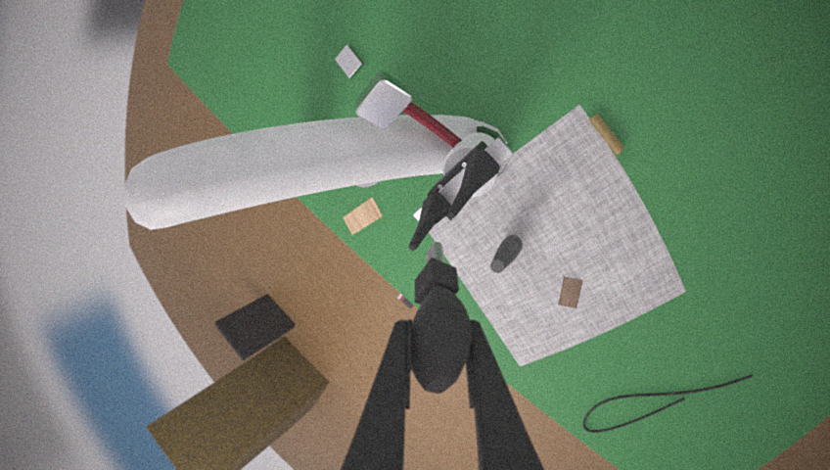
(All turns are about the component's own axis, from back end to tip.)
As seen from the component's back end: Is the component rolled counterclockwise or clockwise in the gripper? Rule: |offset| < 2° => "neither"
clockwise
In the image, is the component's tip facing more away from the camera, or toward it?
away
